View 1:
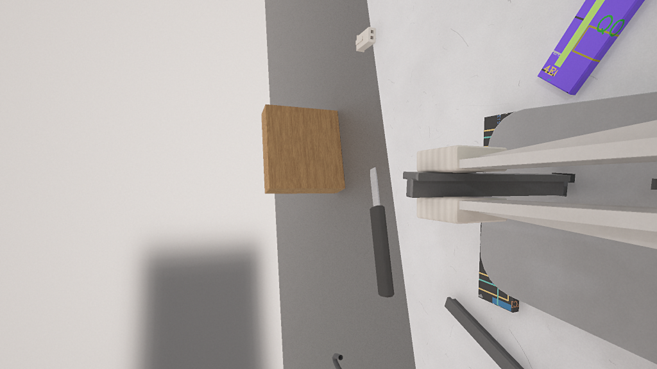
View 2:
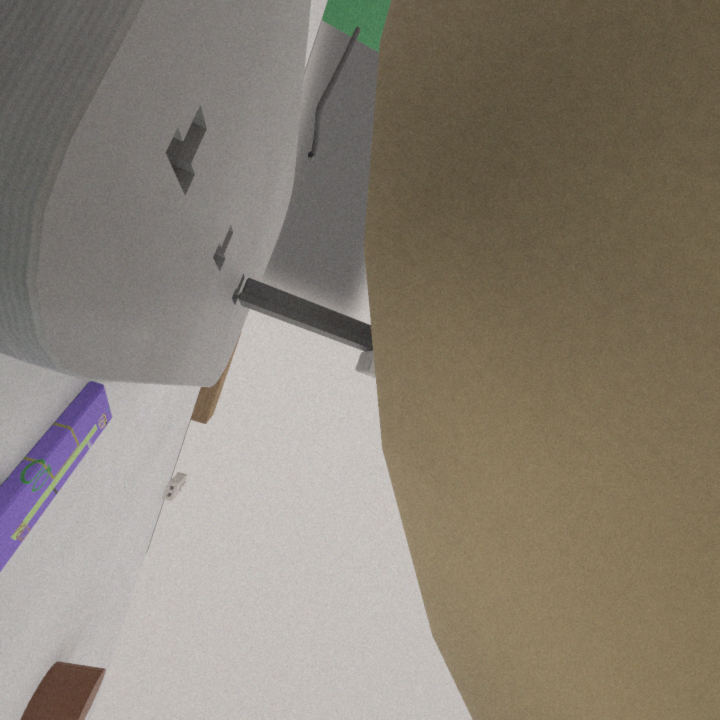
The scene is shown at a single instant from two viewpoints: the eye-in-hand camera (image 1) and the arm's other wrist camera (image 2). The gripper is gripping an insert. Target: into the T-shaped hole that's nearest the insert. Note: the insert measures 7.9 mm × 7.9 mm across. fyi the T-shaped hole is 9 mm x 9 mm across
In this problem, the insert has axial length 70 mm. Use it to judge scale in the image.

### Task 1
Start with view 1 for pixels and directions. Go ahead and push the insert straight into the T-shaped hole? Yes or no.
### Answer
Yes. It's lined up and straight, so push it straight in.
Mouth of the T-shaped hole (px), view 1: x=562, y=184
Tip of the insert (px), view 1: x=560, y=184
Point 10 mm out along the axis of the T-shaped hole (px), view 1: x=544, y=184
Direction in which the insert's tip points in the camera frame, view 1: [0.93, 0.00, 0.37]
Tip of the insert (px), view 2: x=243, y=290
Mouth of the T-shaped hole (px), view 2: x=238, y=288
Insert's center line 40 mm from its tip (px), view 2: x=363, y=335
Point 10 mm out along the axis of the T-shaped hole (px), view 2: x=270, y=300
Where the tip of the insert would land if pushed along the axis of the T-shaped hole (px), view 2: x=238, y=288
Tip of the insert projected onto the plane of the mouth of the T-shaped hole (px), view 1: x=562, y=184
